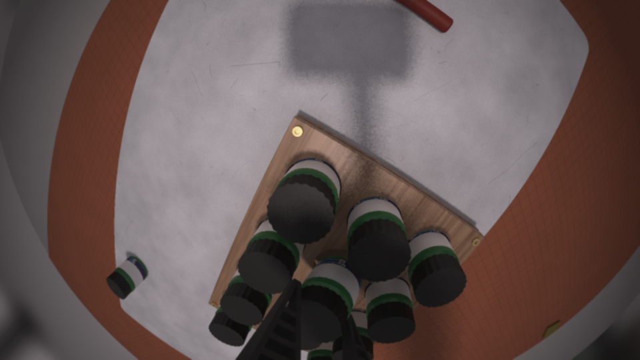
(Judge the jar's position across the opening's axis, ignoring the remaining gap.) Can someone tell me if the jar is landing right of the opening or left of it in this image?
It's landing right of it.
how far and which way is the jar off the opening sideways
1.4 mm right
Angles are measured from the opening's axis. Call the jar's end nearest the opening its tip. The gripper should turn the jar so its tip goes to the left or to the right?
So the tip goes to the left.
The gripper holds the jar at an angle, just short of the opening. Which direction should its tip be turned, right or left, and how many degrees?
Left, 14 degrees
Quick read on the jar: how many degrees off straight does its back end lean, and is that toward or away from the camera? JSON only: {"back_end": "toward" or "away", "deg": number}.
{"back_end": "toward", "deg": 7}
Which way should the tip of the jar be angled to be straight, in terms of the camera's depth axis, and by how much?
Toward the camera, 7°
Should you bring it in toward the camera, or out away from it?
Out away from it
